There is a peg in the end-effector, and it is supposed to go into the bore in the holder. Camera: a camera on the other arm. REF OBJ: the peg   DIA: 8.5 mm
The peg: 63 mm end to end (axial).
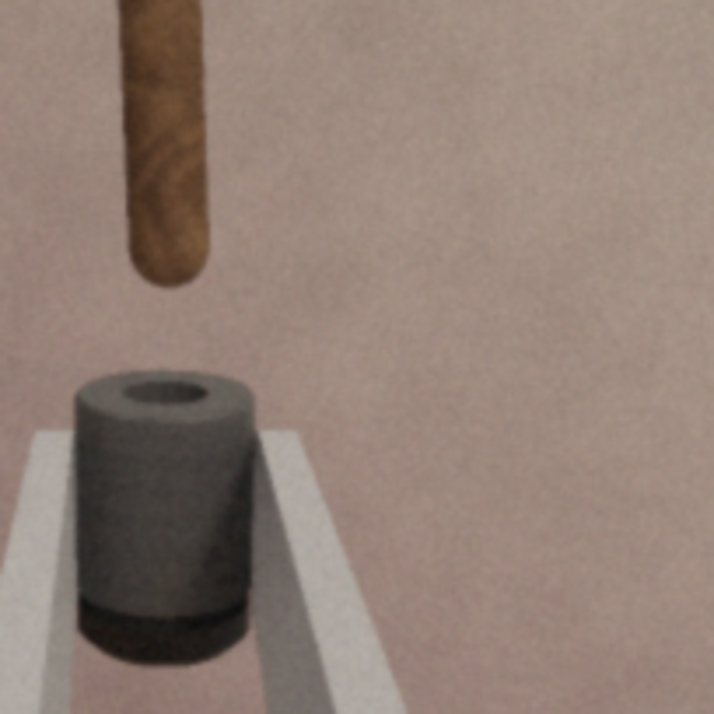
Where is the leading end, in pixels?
[170, 287]

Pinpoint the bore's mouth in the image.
[165, 392]

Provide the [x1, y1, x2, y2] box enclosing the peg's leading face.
[152, 286, 189, 289]

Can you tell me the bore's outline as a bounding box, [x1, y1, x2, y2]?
[122, 381, 208, 404]

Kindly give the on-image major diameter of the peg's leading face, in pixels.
37

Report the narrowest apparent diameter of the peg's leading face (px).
2

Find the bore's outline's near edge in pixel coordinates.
[164, 404]

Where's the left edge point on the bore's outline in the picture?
[121, 392]

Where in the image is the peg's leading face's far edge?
[170, 286]

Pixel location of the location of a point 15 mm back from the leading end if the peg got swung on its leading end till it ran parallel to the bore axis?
[171, 142]

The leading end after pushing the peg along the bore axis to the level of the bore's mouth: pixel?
[169, 386]

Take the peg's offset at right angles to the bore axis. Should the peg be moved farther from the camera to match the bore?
No

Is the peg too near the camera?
No

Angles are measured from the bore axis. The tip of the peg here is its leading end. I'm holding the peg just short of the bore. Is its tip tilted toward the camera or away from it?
Toward the camera.

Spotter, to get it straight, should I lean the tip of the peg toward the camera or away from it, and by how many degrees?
Away from the camera, 9.4°

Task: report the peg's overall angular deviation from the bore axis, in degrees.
9.8
